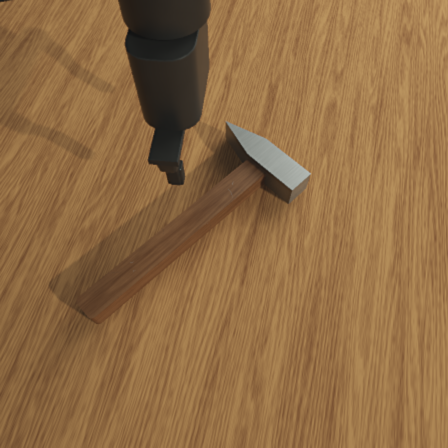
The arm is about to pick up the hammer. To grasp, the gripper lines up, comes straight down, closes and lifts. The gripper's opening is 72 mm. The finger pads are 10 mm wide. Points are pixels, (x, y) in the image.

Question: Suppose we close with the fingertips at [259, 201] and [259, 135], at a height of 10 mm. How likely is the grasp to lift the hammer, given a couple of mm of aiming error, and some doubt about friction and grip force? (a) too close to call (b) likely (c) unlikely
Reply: b

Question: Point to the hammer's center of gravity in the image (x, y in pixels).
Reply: [258, 171]
